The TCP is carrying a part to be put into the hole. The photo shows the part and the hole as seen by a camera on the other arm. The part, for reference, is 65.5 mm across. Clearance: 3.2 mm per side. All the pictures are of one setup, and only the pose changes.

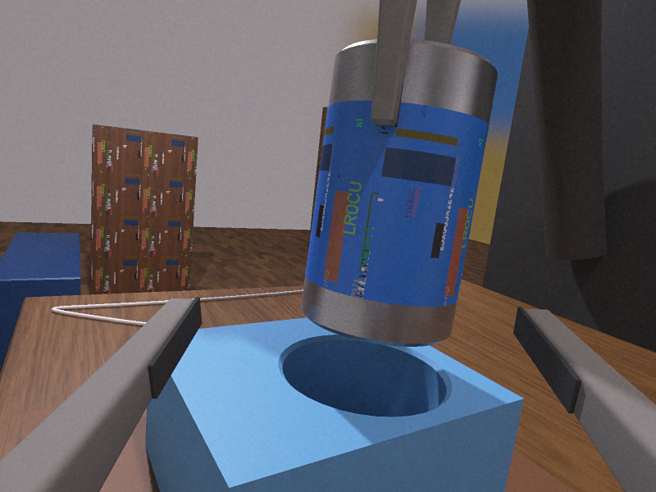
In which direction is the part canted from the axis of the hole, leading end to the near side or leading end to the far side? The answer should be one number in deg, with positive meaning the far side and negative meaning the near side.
-4

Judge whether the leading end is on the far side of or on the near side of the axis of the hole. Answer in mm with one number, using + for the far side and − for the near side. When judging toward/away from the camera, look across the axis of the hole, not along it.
3.0

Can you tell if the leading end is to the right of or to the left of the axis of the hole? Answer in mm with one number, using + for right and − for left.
1.7

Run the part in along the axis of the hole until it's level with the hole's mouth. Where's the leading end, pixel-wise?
x=368, y=366

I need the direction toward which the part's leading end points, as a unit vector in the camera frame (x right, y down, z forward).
[-0.14, 0.98, 0.12]

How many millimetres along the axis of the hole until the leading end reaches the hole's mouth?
21.4 mm

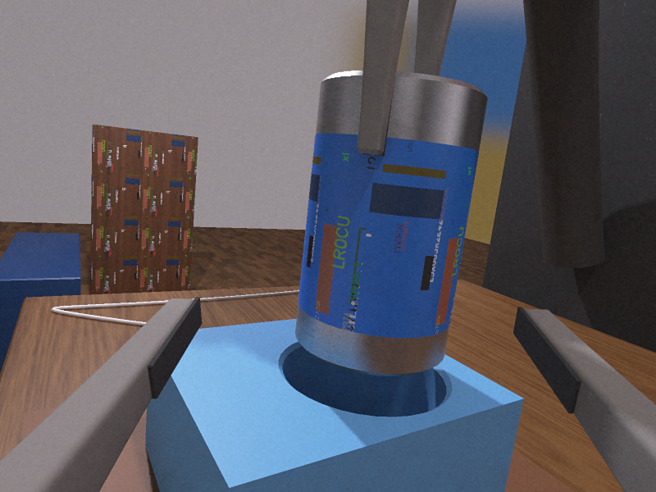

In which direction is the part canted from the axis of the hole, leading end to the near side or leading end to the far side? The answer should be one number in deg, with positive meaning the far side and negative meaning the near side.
0

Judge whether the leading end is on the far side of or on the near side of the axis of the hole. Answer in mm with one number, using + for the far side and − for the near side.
2.8

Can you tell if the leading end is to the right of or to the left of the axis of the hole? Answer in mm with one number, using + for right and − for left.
0.4

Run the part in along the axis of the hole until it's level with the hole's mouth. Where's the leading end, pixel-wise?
x=365, y=365

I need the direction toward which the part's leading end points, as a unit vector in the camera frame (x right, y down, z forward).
[-0.11, 0.98, 0.18]

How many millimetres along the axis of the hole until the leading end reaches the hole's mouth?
10.8 mm

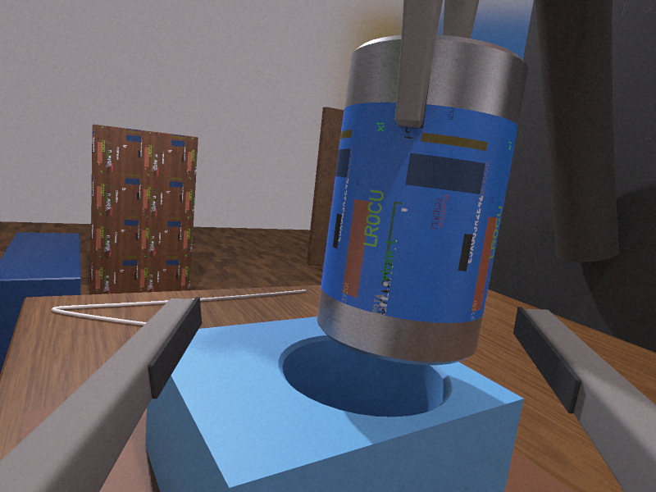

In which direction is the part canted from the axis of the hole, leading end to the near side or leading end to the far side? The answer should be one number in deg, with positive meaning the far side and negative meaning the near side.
-2

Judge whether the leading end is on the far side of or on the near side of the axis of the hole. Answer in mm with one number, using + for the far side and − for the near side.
-6.5

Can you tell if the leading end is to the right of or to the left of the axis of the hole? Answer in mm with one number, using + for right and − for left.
10.6

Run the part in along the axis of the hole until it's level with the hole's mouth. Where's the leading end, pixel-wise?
x=387, y=379

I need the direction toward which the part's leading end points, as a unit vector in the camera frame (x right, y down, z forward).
[-0.13, 0.98, 0.14]

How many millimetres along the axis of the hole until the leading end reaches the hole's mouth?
20.5 mm

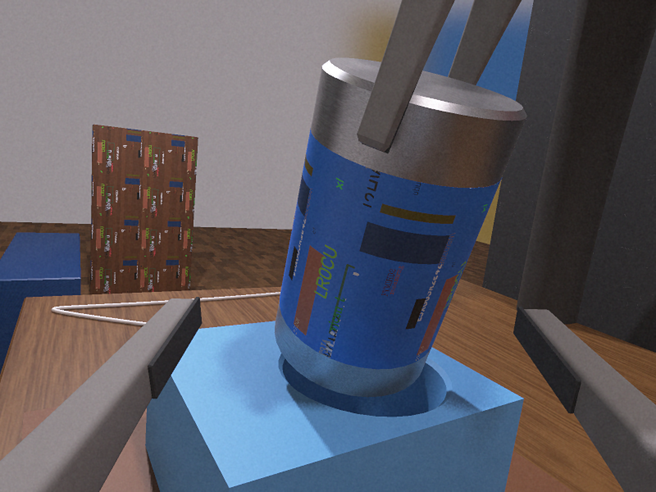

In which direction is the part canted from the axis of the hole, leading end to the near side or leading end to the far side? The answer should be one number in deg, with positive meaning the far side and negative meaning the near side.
18

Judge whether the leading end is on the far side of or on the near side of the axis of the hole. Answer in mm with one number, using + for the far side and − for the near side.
-2.5

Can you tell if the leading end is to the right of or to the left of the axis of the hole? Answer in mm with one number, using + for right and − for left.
-8.0

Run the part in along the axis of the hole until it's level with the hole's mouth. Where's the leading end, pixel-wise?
x=345, y=367

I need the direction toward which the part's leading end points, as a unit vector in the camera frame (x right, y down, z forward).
[-0.20, 0.85, 0.48]

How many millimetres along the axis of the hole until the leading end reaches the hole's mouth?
13.0 mm

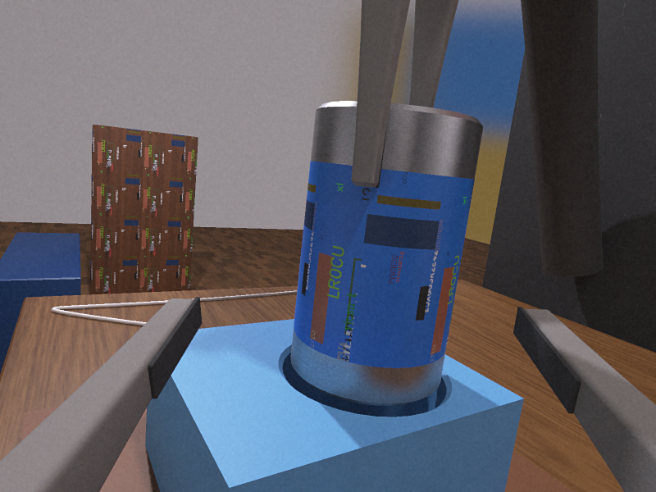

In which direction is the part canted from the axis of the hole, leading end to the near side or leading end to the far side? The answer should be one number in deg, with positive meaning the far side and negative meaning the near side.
0

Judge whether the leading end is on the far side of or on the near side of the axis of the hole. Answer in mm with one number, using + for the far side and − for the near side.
0.0

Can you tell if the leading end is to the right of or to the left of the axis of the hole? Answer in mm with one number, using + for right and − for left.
0.0

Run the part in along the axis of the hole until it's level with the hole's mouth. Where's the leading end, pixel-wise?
x=364, y=368

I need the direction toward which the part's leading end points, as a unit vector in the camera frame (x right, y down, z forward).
[-0.11, 0.98, 0.18]

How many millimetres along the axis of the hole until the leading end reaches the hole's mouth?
0.1 mm

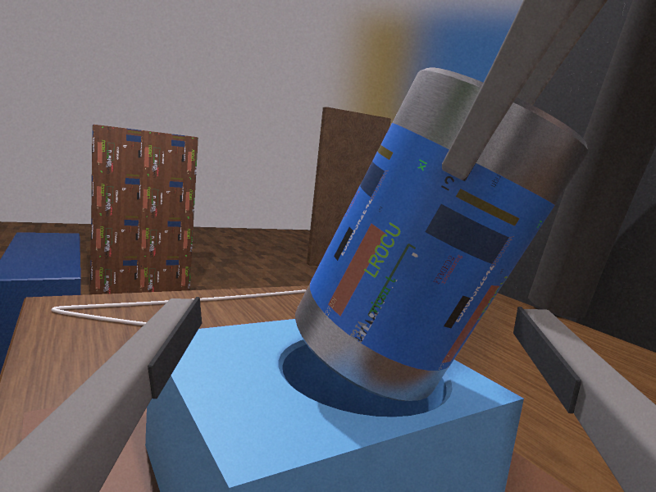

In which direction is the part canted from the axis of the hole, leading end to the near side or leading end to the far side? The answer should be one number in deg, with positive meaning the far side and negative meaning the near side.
4

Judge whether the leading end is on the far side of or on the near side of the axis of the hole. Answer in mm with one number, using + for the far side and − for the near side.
-5.5

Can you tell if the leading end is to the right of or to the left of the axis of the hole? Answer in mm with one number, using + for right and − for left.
-1.6

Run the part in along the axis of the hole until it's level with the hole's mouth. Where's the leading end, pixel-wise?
x=359, y=373

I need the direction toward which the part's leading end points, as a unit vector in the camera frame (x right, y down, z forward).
[-0.44, 0.86, 0.27]

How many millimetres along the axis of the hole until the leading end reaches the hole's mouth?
11.6 mm

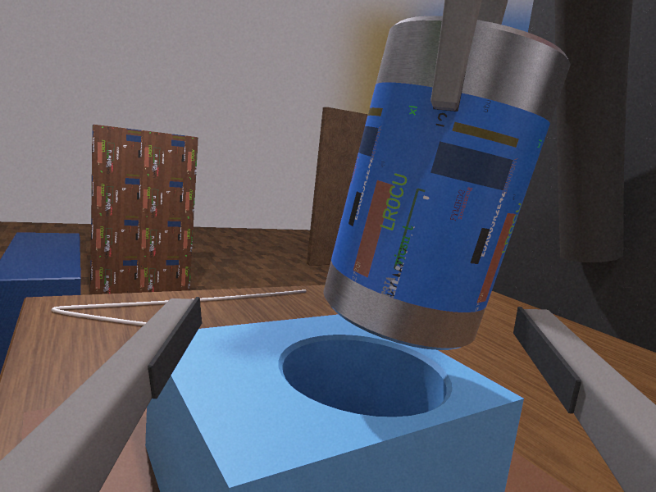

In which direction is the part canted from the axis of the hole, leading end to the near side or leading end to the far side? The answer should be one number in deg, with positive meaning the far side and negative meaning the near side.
2

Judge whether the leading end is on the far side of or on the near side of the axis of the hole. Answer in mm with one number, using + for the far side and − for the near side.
-0.6

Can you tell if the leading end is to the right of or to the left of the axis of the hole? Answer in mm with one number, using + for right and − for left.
10.7

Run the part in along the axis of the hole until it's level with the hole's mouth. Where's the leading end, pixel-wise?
x=388, y=373

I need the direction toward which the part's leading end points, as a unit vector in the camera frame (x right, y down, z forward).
[-0.24, 0.94, 0.24]

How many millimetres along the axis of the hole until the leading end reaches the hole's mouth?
27.6 mm

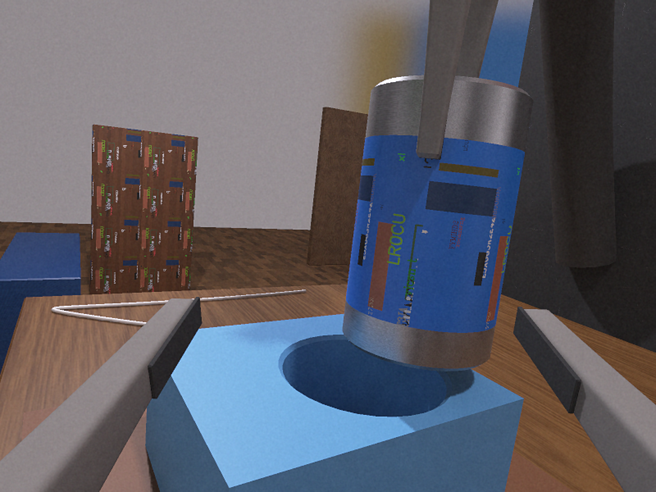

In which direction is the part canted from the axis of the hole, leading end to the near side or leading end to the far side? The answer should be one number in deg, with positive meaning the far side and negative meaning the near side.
-3

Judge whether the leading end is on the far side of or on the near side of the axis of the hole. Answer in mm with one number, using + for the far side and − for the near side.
10.2

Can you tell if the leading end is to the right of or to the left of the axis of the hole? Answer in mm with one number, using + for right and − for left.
19.9

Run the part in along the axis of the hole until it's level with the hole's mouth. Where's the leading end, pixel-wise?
x=409, y=366

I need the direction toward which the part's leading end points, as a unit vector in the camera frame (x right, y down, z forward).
[-0.11, 0.98, 0.14]

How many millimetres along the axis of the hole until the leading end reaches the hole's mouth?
12.0 mm
